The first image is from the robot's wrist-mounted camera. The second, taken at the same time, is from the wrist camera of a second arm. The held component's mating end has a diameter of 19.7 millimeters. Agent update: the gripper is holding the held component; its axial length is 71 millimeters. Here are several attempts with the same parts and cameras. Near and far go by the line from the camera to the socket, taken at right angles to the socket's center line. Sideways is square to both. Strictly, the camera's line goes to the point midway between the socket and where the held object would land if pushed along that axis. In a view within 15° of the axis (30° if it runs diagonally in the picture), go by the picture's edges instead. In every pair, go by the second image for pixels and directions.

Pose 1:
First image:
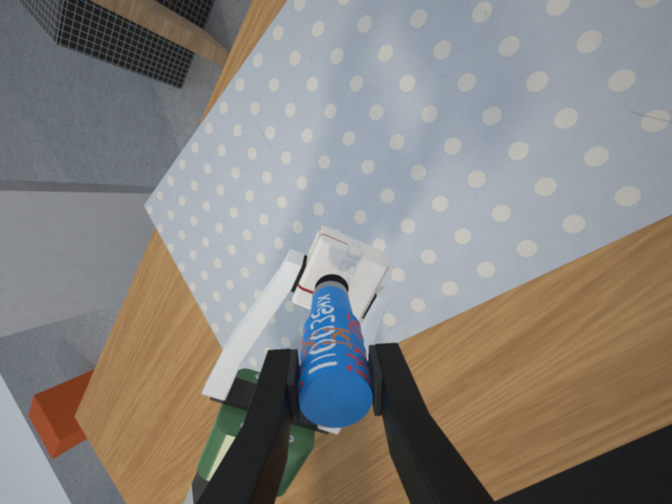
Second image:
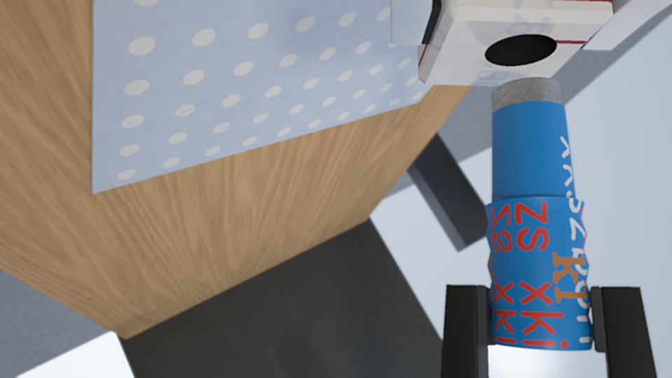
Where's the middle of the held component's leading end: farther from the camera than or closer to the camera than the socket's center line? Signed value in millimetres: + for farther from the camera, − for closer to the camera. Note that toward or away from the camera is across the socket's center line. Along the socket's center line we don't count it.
1.6
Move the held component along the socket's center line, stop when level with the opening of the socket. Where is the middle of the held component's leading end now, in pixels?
(524, 53)
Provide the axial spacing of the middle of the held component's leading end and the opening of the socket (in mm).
11.9 mm

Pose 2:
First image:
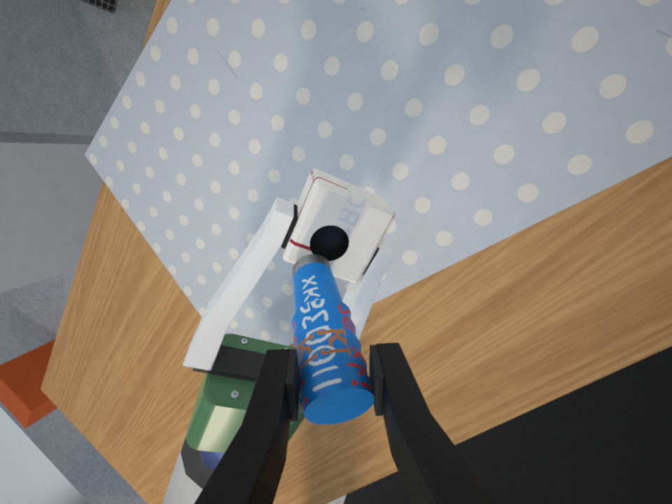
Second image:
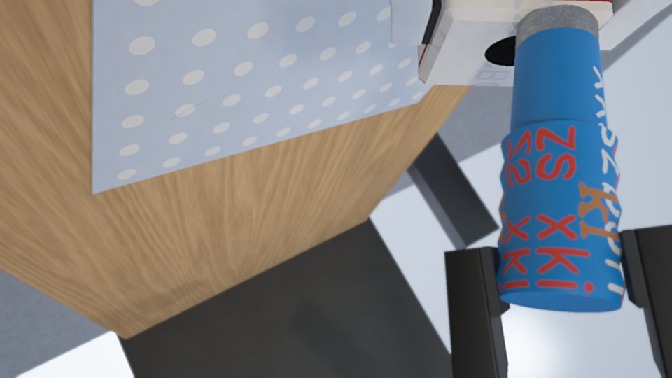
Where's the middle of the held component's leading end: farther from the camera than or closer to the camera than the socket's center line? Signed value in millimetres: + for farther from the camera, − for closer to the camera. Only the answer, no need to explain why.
-12.9
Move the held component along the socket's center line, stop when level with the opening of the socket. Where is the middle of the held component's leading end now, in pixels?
(555, 23)
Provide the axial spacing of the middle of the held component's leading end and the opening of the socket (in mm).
1.8 mm
